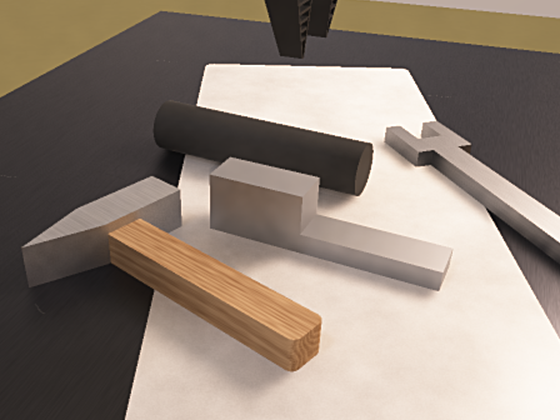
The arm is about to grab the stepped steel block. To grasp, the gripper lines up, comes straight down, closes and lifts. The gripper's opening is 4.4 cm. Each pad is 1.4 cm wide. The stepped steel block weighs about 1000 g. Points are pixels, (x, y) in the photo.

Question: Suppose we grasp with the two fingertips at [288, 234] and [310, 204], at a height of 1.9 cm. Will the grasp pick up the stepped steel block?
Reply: Yes
